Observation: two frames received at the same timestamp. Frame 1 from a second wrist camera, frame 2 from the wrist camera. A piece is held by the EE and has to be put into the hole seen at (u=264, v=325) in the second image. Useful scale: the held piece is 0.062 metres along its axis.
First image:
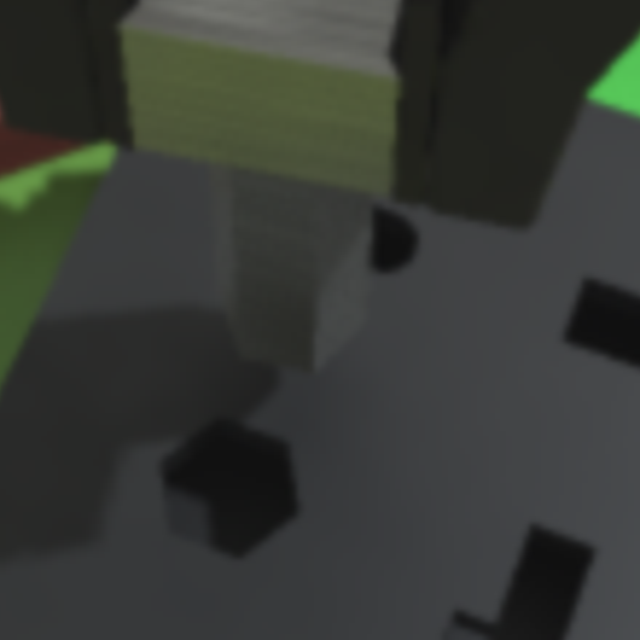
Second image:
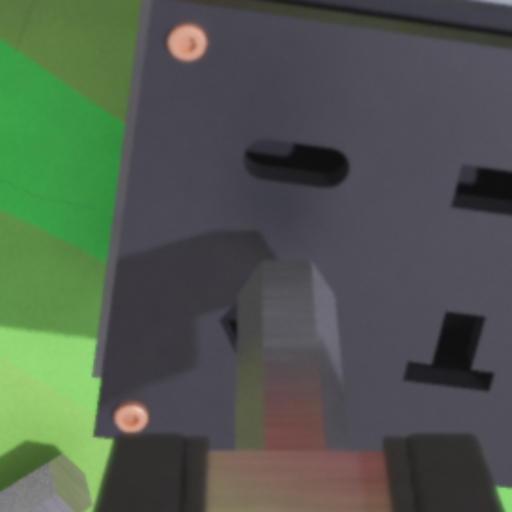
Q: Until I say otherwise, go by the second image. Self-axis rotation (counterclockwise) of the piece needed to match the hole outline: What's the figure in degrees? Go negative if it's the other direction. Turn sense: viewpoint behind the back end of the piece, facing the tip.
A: -9
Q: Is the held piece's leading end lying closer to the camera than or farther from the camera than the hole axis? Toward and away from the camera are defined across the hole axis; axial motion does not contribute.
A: Closer
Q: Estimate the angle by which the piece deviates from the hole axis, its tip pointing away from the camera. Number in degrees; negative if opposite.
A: 0
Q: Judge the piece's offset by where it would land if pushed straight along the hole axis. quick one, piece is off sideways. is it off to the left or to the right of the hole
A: to the right
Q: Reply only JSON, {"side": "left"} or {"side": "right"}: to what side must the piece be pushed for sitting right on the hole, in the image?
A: {"side": "left"}
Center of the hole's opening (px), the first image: (229, 486)
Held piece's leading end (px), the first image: (292, 306)
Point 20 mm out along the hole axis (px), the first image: (223, 401)
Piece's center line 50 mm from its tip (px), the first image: (290, 14)
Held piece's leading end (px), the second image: (286, 295)
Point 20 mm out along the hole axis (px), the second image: (265, 410)
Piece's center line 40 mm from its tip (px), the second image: (294, 496)
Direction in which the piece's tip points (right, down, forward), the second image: [0.00, -0.45, 0.89]
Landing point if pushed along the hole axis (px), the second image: (284, 250)
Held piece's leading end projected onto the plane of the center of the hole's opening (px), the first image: (292, 359)
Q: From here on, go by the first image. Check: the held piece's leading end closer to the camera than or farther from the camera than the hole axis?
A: Farther
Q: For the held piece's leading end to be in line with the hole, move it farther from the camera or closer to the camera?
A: Closer
